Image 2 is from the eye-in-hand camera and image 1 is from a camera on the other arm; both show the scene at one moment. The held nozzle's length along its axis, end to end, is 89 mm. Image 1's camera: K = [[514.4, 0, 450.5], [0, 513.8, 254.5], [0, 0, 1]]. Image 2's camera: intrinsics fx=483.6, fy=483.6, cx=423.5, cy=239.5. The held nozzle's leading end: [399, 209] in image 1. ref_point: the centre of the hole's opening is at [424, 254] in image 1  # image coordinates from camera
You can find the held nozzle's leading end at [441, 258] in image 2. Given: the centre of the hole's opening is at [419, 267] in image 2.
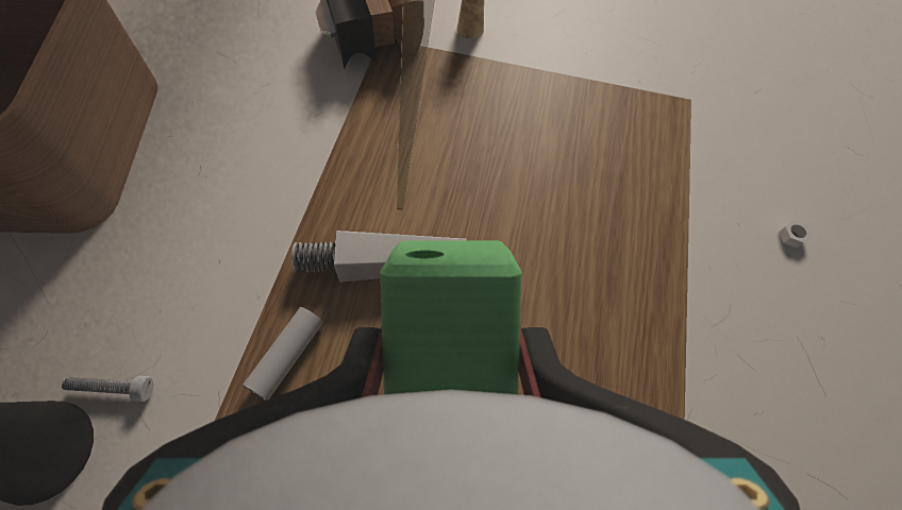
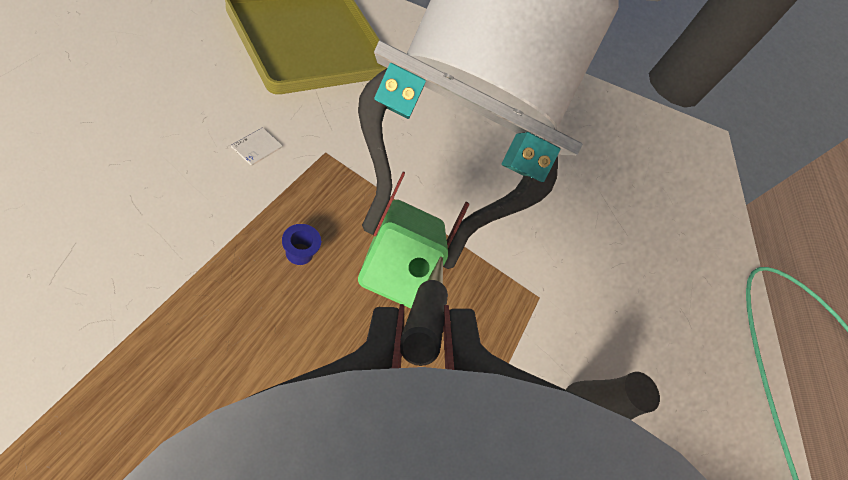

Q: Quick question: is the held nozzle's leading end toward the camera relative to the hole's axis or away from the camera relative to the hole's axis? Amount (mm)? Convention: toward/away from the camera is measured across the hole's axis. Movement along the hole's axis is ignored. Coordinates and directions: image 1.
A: Toward, 12 mm
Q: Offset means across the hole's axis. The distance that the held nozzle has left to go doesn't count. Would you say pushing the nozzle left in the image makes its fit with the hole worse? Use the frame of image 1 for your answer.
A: Yes
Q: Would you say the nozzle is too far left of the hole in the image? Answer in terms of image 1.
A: Yes
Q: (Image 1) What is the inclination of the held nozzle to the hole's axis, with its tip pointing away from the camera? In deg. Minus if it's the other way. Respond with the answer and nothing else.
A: +3
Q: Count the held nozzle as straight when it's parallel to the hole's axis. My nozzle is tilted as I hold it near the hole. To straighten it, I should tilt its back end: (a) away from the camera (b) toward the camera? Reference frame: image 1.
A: a
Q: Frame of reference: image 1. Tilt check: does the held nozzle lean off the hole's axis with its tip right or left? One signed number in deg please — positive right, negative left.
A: -6
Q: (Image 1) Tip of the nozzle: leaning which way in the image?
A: Left
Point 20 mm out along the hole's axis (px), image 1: [423, 170]
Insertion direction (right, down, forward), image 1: [0.00, 0.98, 0.21]
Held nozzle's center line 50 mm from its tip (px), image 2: [432, 295]
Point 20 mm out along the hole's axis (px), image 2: [418, 284]
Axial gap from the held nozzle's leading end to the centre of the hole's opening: 12 mm
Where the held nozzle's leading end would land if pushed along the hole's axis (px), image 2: [440, 248]
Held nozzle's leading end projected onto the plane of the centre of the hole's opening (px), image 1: [400, 265]
